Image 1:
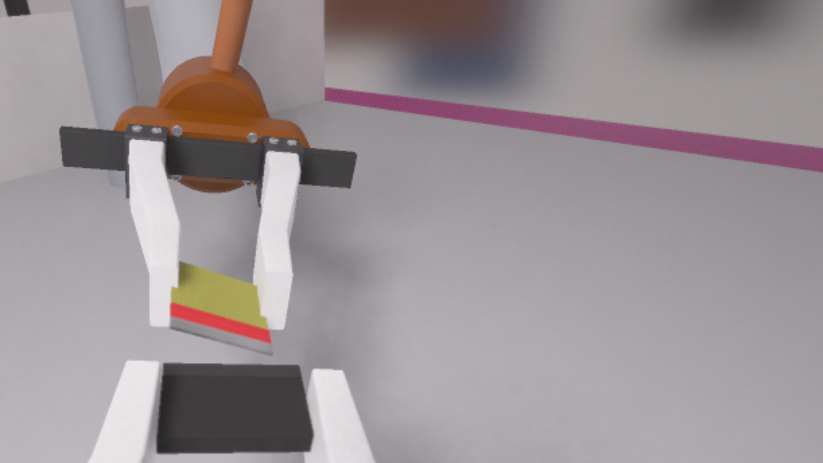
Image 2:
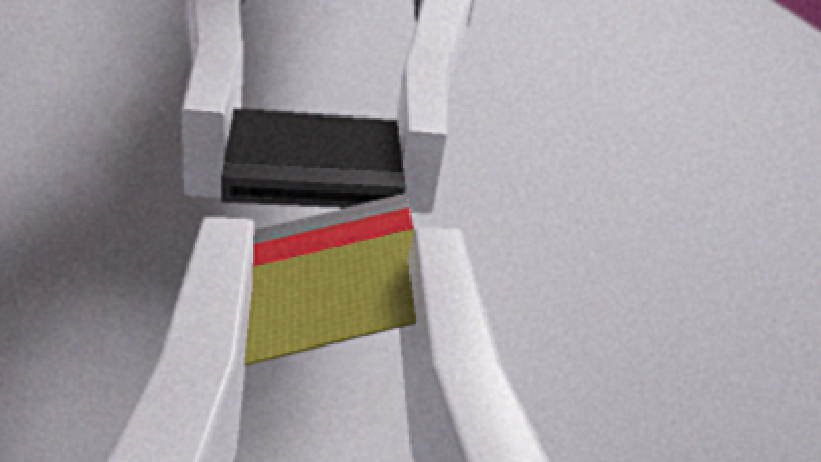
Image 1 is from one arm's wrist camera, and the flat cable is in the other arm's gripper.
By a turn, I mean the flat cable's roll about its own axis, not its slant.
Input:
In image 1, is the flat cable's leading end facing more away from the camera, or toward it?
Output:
toward
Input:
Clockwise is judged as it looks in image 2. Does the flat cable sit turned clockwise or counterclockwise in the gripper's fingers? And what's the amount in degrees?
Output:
counterclockwise, 19.2 deg
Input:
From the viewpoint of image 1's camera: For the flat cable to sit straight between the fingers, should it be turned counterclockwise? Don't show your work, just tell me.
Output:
yes
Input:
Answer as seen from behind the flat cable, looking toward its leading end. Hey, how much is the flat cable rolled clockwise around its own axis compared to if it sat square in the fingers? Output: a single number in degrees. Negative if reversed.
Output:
-19.2
